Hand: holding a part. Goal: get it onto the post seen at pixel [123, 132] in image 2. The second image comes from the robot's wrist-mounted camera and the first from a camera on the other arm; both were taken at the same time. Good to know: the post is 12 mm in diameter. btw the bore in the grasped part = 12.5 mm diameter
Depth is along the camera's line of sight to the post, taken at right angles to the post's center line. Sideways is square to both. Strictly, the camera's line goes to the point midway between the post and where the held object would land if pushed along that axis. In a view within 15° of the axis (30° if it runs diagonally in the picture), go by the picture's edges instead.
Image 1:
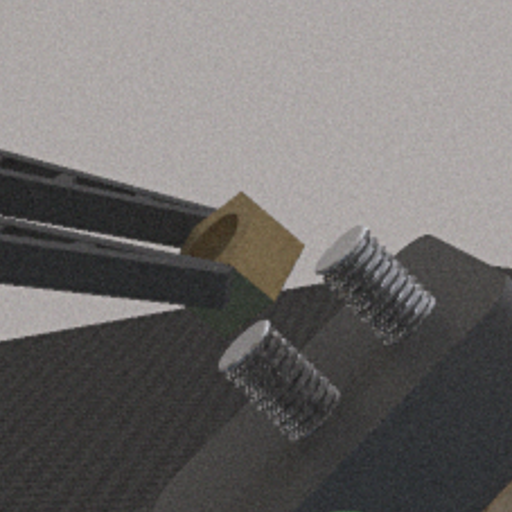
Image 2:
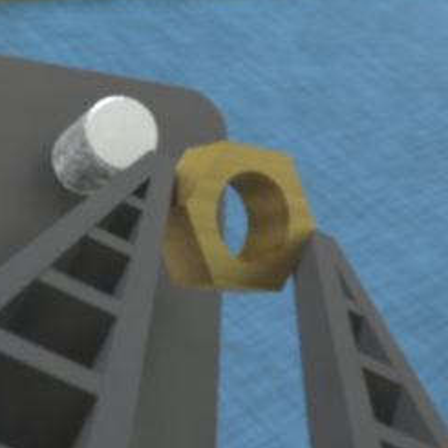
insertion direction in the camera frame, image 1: [0.66, 0.71, 0.25]
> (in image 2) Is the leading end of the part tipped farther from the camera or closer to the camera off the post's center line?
closer
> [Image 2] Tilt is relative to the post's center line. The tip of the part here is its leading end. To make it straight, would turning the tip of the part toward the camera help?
No
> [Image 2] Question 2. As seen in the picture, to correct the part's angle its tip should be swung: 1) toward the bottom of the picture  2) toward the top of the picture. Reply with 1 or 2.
1
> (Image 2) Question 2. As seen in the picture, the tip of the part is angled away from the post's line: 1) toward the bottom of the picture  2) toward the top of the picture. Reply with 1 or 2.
2
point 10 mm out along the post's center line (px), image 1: (298, 206)
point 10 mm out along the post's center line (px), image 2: (146, 115)
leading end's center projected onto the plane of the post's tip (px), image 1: (292, 317)
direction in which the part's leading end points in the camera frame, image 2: [-0.60, 0.21, 0.77]
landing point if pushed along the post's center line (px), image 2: (189, 231)
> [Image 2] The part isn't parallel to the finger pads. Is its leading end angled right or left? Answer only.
left
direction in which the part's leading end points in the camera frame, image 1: [0.65, 0.62, 0.43]
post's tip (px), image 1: (338, 248)
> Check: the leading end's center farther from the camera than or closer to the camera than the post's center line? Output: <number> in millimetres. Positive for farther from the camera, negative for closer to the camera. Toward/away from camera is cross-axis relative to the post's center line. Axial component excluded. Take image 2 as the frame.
1.4
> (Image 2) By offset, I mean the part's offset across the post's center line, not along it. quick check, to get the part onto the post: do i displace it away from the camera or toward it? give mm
toward the camera, 1.4 mm
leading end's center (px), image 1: (256, 282)
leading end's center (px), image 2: (212, 221)
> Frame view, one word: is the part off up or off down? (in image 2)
down
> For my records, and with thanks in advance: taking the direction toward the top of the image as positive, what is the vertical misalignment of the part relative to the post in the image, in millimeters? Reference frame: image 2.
-18.0 mm
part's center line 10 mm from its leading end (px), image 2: (252, 216)
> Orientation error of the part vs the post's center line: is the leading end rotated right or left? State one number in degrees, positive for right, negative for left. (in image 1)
5
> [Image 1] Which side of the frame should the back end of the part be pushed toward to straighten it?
Right
